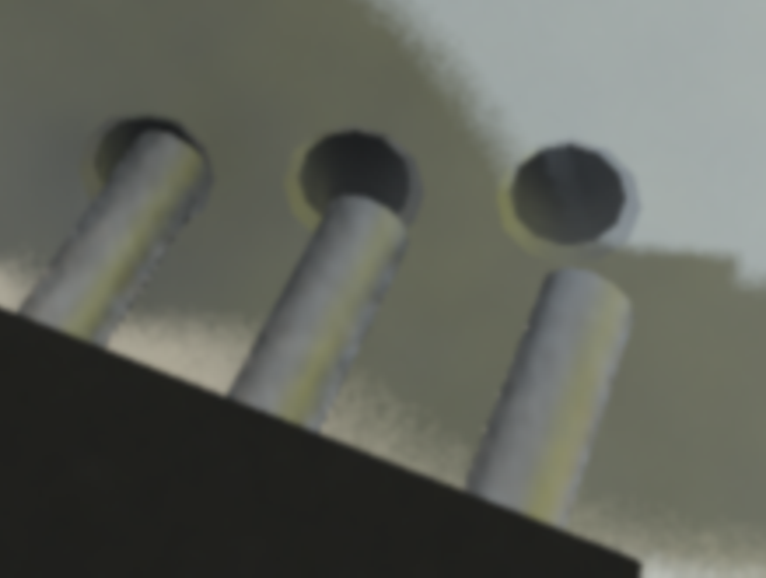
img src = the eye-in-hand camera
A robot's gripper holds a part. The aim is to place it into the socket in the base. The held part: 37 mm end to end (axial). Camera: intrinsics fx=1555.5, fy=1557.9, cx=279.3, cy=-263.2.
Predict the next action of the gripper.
Swing the part's tail end 16.7 degrees to the right and 20.5 degrees toward the viewer, pivoting on its leading end. Move the part 1 mm to the left and 1 mm away from the viewer. Then slide it straight in.
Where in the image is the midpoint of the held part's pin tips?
x=367, y=227
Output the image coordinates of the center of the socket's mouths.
x=353, y=187
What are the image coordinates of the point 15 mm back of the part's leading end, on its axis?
x=242, y=473
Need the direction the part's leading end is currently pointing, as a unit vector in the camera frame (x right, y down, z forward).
[0.43, -0.53, 0.73]
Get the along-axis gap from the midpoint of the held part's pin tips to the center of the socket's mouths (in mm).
5 mm
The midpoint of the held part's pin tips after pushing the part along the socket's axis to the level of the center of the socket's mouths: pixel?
x=374, y=177
